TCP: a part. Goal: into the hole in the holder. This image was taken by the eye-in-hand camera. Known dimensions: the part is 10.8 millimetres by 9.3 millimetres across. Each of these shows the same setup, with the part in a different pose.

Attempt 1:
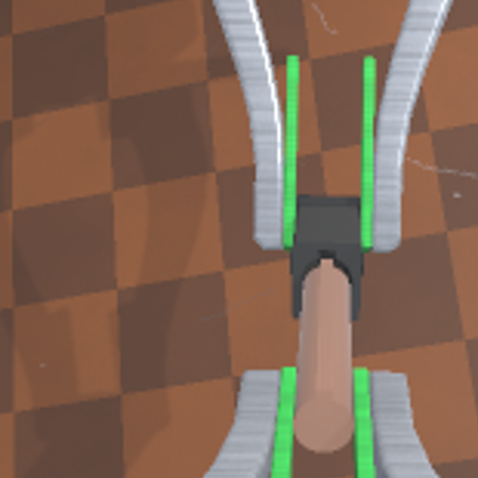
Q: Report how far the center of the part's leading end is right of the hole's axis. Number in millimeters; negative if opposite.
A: 0.0

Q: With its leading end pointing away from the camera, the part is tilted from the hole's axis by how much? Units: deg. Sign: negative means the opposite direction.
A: 0
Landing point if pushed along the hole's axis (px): (326, 282)
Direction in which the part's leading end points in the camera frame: [0.01, -0.42, 0.91]

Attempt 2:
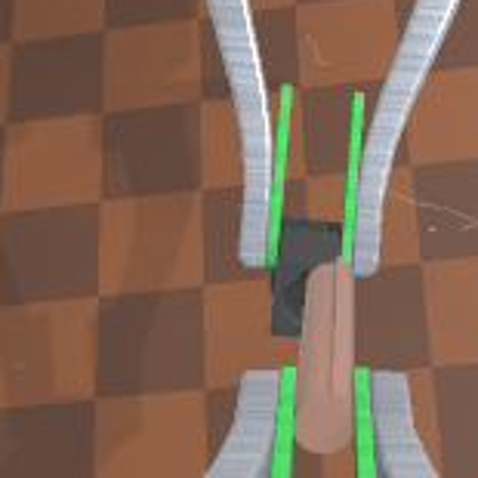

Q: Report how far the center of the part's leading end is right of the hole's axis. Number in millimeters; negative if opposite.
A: 5.0

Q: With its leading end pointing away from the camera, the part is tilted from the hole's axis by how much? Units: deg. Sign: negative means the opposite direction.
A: -2
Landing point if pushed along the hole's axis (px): (330, 265)
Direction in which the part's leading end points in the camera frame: [0.03, -0.43, 0.90]

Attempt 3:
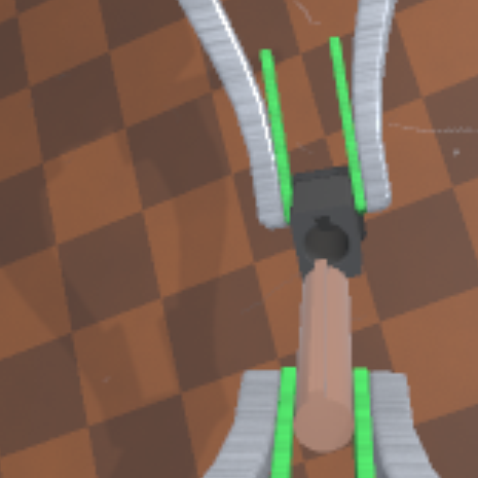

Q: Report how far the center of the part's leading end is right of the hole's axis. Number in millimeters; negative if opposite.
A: 0.0

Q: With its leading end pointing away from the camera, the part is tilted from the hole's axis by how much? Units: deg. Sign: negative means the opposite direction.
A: 0
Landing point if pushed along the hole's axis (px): (326, 245)
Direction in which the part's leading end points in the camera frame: [0.01, -0.42, 0.91]

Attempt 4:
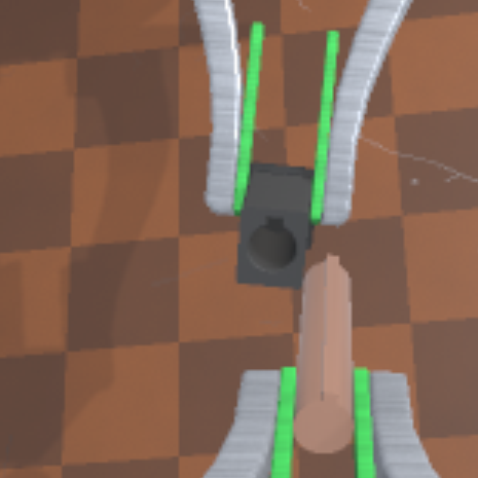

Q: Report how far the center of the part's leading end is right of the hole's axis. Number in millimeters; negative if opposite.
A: 11.8

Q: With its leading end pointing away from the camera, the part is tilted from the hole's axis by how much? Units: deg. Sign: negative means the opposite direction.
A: -1
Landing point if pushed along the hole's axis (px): (327, 269)
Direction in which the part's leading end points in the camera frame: [0.02, -0.44, 0.90]

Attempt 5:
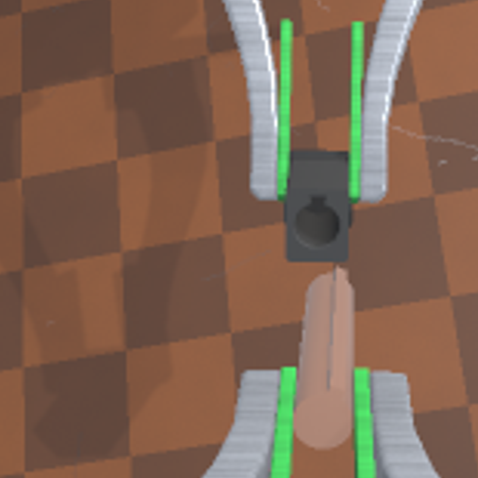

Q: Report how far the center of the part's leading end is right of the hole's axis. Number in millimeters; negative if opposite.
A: 3.2

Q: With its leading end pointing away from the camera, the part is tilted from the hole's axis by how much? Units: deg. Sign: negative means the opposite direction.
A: 2
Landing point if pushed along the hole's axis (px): (330, 253)
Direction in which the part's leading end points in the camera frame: [0.03, -0.38, 0.92]

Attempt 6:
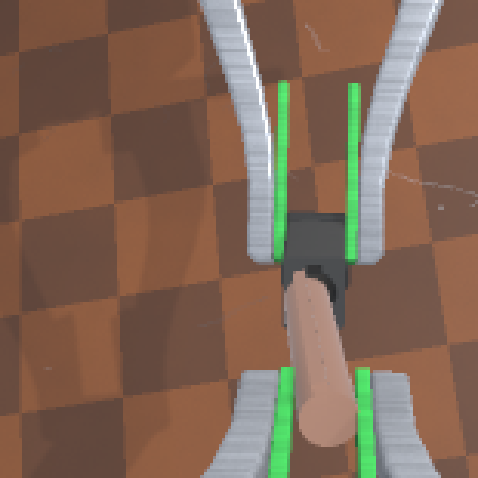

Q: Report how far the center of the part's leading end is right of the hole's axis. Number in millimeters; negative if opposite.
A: -1.5

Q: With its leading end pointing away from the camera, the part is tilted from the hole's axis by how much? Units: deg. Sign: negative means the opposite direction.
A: 4
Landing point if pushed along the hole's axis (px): (308, 267)
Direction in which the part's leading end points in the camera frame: [-0.08, -0.36, 0.93]
